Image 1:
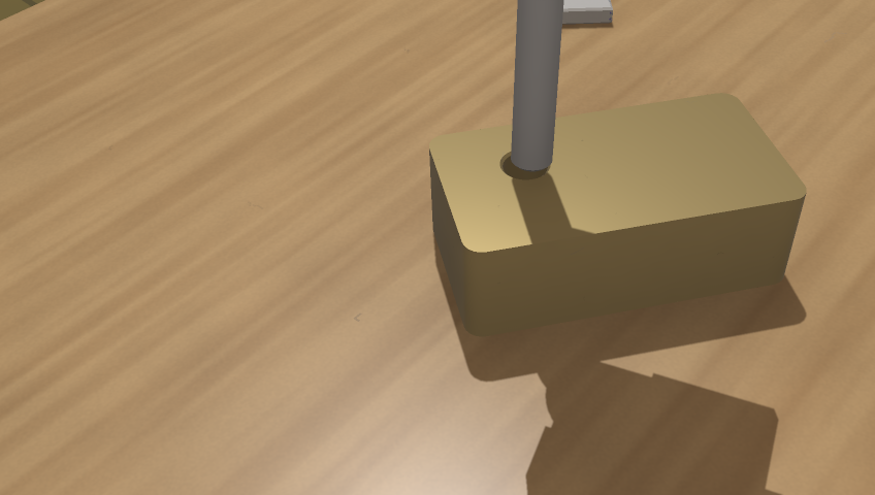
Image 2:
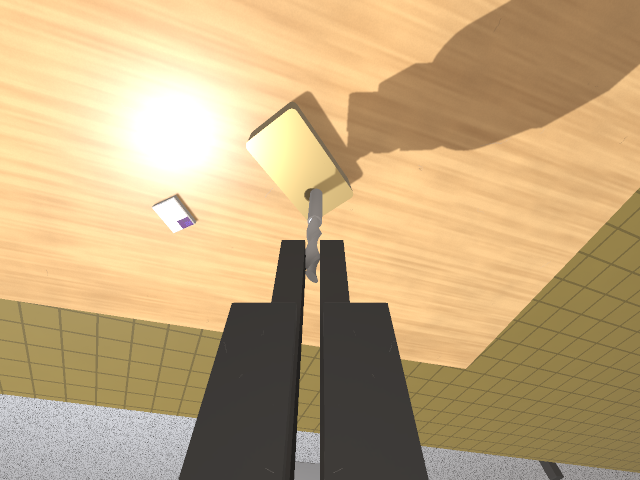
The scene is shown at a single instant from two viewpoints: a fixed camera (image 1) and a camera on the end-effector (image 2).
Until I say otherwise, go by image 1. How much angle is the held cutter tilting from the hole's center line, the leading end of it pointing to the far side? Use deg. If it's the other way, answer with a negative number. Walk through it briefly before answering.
Leading end at (531, 162)
30 mm back along its center line: (539, 16)
If it were straight, that would be at (536, 22)
The difference has a component of 6.9 px to the far side
At about 2.97 px/mm, that's 6.9 / 2.97 = 2.3 mm
Its rear end leans asin(2.3 / 30) = 4° that way, so its leading end points to the near side
=> -4
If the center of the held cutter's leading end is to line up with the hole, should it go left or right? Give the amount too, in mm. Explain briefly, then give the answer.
Leading end at (531, 162), hole at (525, 164)
Gap along the axis ≈ 3.1 mm
Pushed straight in, it lands at (530, 175)
Its miss has a component of 6.1 px right
Scale that way ≈ 5.18 px/mm
Offset = 6.1 / 5.18 = 1.2 mm
=> 1.2 mm left
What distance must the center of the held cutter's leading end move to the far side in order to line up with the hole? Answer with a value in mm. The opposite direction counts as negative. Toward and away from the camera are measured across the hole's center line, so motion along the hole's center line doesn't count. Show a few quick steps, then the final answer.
Image 1: leading end at (531, 162), hole at (525, 164)
Image 2: leading end at (316, 193), hole at (311, 195)
Let g be the gap along the axis, d the offset away from image 1's camera, and s the offset to the right in image 1
s ≈ 1.2 mm
In image 1 it looks 0.3 mm out along the axis: 0.79 g + 0.61 d = 0.3
In image 2 it looks 3.1 mm across the axis (right is positive): -0.97 d - 0.24 s = 3.1
Solving: g = 3.1 mm, d = -3.5 mm
=> +3.5
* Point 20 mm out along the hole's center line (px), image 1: (527, 76)
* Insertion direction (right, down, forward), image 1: [0.03, 0.74, 0.67]
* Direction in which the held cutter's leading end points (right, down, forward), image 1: [0.00, 0.79, 0.61]
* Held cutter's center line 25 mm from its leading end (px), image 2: (315, 213)
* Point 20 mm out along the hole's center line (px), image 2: (313, 209)
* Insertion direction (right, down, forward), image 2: [-0.06, -0.55, 0.83]
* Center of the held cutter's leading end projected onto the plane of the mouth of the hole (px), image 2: (316, 191)
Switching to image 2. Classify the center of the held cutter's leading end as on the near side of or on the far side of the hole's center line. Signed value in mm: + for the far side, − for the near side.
-1.9
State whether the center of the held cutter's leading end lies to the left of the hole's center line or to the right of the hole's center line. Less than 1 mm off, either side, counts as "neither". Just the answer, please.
Right
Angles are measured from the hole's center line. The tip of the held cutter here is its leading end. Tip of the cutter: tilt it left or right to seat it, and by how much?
Left by 5°
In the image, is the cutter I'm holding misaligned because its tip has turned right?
Yes
